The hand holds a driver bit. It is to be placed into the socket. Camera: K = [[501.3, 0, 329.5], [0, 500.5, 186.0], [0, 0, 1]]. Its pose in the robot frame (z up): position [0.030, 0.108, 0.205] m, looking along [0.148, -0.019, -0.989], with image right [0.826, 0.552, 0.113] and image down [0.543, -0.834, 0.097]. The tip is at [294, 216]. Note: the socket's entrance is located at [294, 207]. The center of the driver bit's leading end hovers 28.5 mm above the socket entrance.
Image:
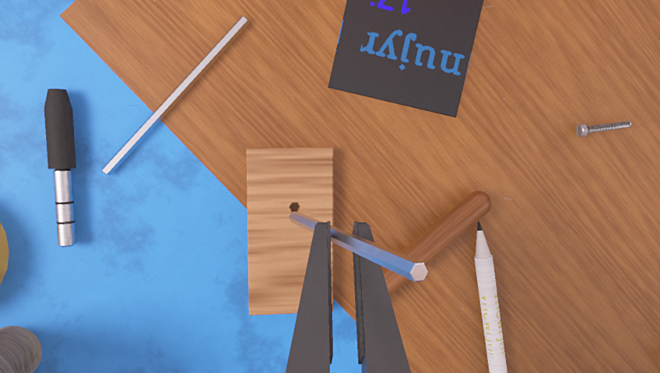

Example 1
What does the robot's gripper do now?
Tilt the driver bit's rear end 15° to the left, pivoting on its tip. Move the driver bit 1.5 mm to the right and 0.6 mm toward the bottom of the picture. Then guide it straight in.
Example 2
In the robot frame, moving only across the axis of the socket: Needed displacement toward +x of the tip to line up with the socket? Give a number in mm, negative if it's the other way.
1.6
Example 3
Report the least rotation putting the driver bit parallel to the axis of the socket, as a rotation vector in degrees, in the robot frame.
[9, -12, 0]
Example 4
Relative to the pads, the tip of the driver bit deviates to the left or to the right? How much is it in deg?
Left, 19°
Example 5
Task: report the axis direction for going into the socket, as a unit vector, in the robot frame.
[0.00, 0.00, -1.00]
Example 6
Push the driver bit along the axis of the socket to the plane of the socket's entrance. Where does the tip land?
[291, 205]
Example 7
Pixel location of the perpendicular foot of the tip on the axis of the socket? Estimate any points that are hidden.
[298, 218]
